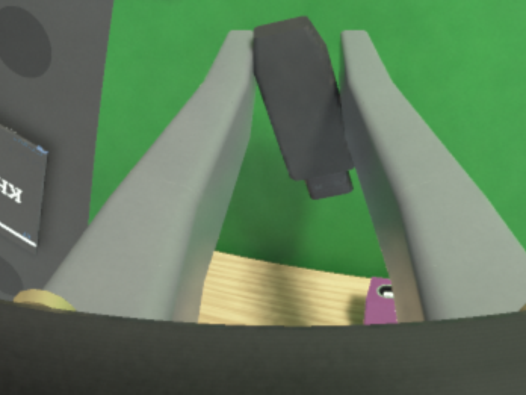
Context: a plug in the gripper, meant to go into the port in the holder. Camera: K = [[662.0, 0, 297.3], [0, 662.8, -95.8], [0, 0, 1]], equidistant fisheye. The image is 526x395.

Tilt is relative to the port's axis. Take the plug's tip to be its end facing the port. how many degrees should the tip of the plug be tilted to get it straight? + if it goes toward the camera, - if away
+8°

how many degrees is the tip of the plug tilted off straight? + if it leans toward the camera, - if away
-8°

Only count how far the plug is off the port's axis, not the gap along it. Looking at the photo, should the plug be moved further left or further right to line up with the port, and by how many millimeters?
Further right, 14.7 mm

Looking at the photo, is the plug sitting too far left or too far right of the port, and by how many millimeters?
Too far left, 14.7 mm

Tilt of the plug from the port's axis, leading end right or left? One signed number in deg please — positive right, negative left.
+13

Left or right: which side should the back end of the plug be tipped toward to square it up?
Right

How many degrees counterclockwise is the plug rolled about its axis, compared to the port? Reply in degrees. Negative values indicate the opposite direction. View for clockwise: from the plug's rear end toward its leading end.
+15

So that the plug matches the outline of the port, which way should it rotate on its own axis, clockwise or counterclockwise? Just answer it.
clockwise

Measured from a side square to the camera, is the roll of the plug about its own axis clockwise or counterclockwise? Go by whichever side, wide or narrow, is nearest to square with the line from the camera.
clockwise

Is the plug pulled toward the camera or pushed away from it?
pushed

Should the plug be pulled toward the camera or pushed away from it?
pulled
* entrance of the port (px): (401, 292)
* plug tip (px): (332, 193)
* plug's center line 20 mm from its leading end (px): (306, 110)
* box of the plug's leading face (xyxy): [310, 185, 353, 200]
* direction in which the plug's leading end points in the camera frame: [0.25, 0.92, 0.30]
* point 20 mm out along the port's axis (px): (409, 219)
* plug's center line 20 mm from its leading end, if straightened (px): (334, 101)
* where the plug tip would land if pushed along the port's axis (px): (329, 280)
